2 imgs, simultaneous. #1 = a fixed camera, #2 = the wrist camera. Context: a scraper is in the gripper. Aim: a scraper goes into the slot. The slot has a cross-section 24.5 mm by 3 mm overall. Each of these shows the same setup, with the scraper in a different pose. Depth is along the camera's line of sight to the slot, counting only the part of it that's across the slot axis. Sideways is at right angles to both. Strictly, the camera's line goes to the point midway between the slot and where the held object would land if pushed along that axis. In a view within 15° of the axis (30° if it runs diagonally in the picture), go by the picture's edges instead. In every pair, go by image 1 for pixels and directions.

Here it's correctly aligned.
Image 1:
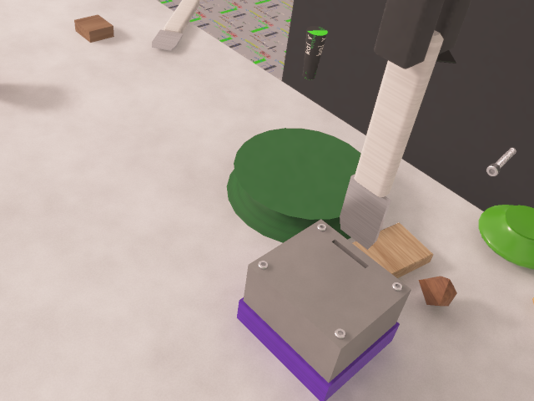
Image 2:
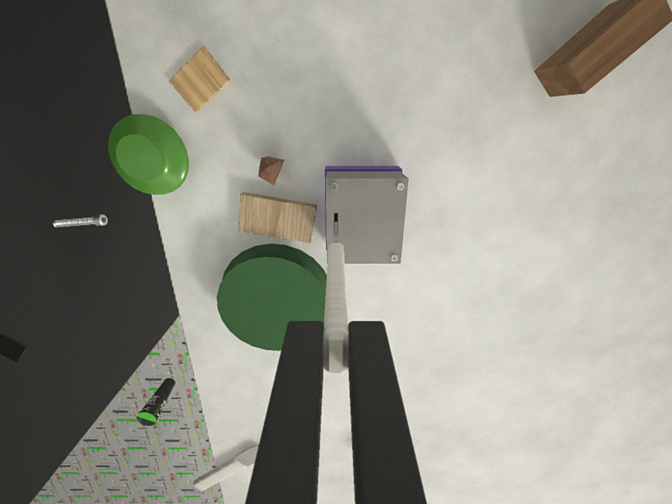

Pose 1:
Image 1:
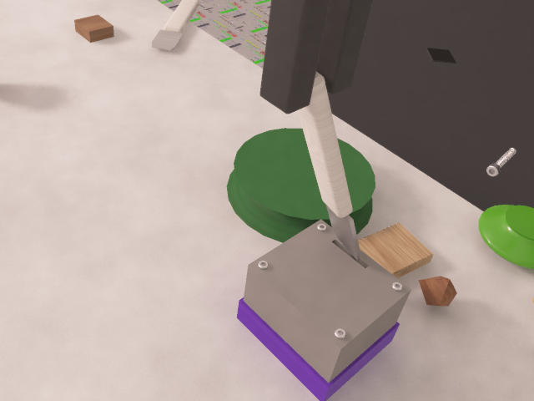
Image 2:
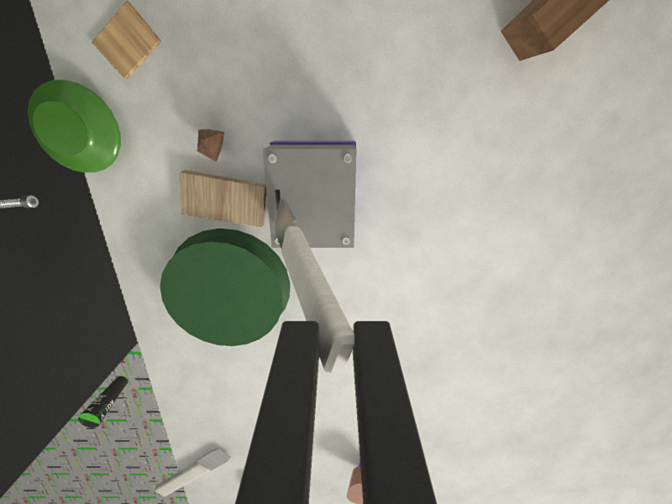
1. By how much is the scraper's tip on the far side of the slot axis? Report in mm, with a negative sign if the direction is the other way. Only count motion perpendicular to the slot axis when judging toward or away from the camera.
1
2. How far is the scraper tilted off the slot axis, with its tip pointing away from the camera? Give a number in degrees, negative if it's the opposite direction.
13
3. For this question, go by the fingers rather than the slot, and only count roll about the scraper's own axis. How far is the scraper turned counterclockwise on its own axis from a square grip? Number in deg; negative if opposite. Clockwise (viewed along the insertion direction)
-16
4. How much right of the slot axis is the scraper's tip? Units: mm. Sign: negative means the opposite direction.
-2
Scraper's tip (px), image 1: (348, 248)
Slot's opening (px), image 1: (349, 253)

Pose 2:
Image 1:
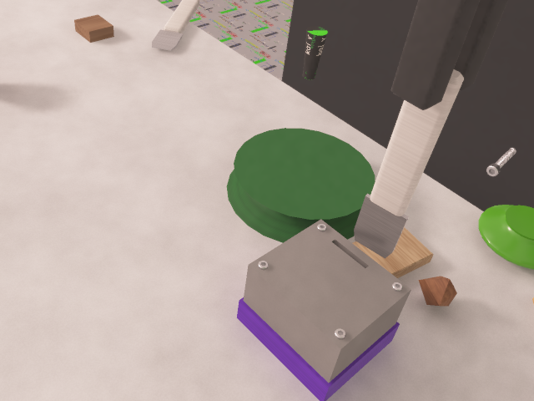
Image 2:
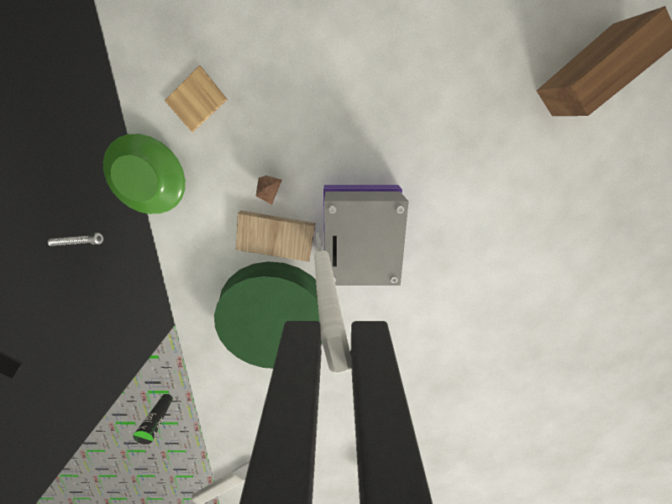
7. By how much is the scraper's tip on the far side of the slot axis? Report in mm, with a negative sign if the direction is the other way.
6
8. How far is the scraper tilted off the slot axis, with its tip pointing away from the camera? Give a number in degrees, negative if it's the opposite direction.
7
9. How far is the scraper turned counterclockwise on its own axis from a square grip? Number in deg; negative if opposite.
12
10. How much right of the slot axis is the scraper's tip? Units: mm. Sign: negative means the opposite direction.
10
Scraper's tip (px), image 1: (370, 248)
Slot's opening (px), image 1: (349, 253)

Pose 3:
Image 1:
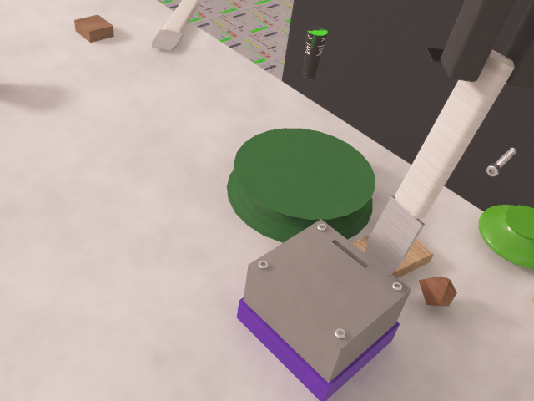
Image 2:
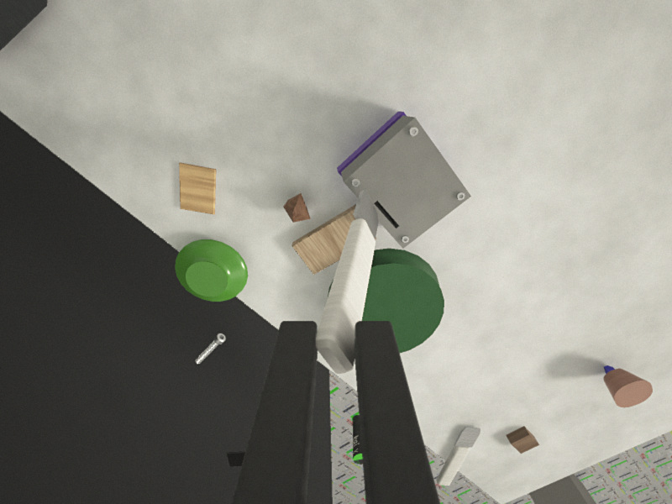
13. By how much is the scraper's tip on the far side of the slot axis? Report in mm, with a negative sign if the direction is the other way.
-5
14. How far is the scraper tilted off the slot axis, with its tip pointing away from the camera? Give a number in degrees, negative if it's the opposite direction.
-16
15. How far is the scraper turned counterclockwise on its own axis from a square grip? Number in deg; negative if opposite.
27
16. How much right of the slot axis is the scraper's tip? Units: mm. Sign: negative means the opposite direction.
15
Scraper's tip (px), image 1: (376, 264)
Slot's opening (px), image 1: (349, 253)

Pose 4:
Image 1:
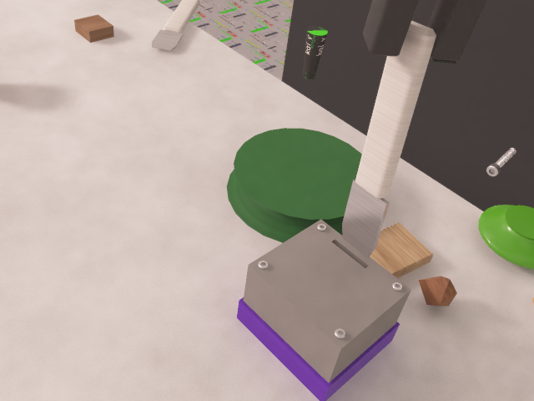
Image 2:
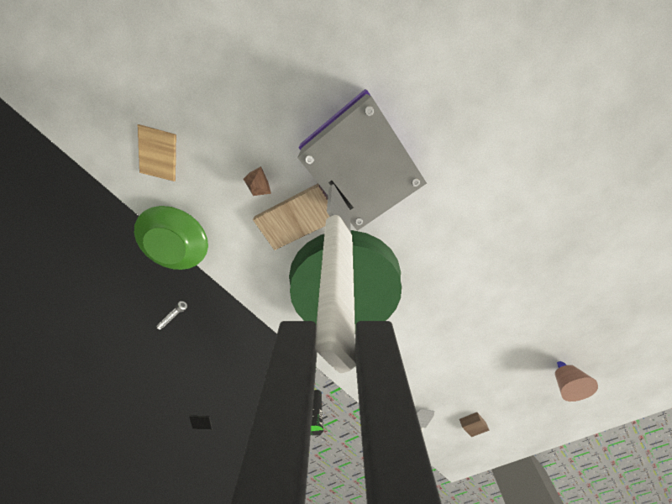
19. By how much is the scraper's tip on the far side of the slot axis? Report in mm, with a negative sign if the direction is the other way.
-1
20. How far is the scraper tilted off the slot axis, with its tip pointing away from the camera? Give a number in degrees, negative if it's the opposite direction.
-9
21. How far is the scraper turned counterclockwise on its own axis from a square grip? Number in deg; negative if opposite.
30
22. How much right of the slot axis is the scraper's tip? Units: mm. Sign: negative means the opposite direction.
2
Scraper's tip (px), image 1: (355, 247)
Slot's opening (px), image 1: (349, 253)
